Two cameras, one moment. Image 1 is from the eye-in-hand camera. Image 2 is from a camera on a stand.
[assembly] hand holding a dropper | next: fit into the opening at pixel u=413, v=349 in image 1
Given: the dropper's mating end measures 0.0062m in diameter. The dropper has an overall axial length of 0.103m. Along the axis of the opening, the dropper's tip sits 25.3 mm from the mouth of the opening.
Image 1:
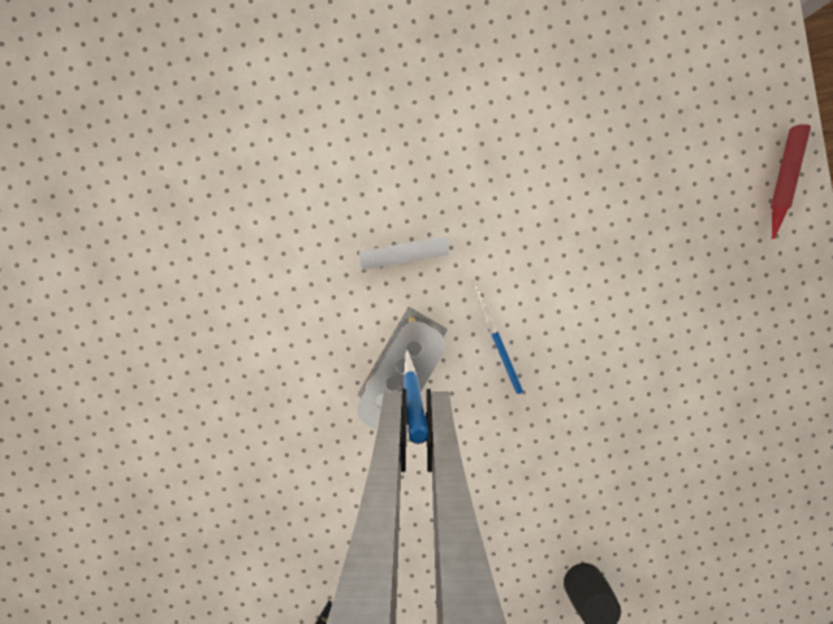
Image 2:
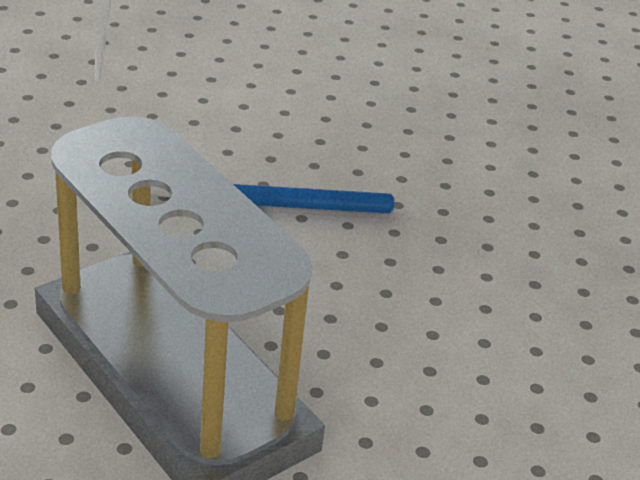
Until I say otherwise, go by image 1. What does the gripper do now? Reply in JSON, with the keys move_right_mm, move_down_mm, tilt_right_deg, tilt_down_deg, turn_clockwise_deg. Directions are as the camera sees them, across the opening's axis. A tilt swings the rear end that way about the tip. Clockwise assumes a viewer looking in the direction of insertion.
{"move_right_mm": 4.5, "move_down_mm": 3.1, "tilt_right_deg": -2, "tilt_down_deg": -5, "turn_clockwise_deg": 0}
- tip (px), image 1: (406, 351)
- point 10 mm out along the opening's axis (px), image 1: (414, 351)
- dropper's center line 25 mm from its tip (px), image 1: (408, 363)
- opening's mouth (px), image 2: (120, 163)
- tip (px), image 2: (97, 79)
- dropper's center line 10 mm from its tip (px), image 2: (100, 41)
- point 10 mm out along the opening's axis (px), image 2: (120, 129)
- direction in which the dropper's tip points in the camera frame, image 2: [-0.19, 0.77, 0.61]
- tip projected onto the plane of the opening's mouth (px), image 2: (100, 169)
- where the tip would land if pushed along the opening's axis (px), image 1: (407, 344)
